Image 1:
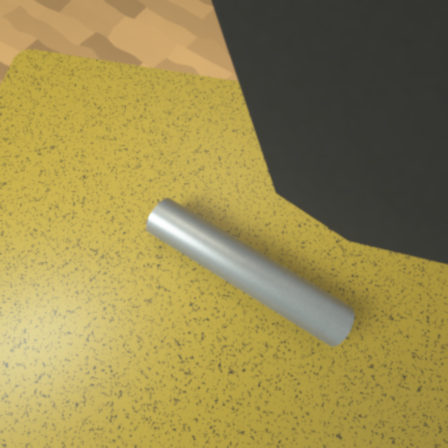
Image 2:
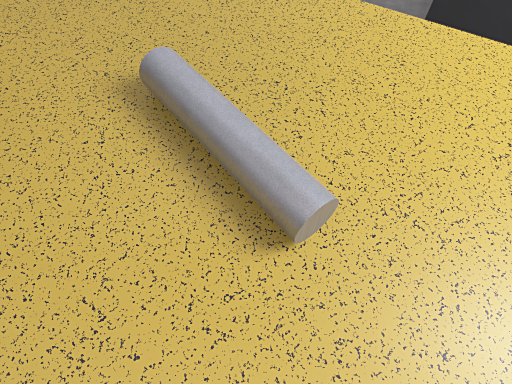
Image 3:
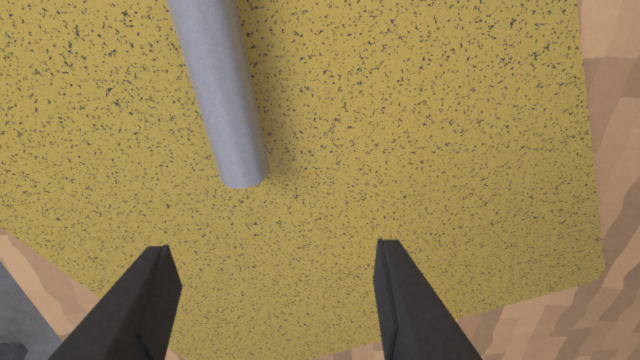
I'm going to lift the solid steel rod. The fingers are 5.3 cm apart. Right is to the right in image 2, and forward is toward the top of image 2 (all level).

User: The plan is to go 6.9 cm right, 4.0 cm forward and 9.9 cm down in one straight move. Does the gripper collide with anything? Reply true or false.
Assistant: false
